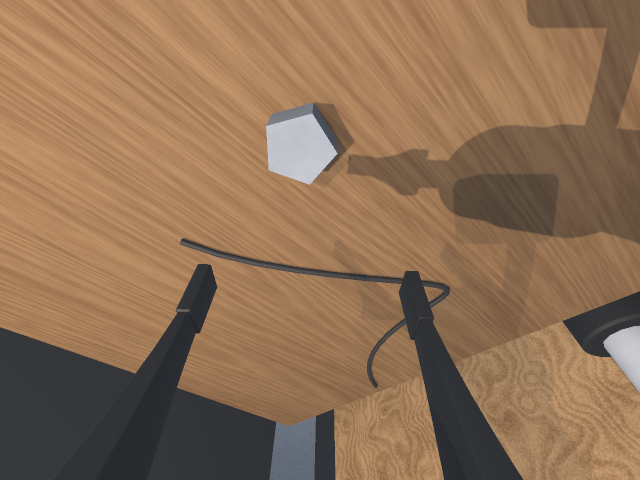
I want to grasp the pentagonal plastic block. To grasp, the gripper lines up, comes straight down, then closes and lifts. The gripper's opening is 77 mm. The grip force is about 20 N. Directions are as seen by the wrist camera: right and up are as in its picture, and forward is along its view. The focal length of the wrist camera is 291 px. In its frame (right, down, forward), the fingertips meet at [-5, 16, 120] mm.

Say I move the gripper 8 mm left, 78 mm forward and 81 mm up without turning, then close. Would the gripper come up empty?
No

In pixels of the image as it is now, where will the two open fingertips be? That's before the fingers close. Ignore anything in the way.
[244, 142] and [358, 146]

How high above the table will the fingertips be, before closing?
15 mm

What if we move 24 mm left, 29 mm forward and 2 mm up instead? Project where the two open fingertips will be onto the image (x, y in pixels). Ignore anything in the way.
[187, 264] and [338, 269]

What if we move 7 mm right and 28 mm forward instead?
[249, 268] and [400, 273]
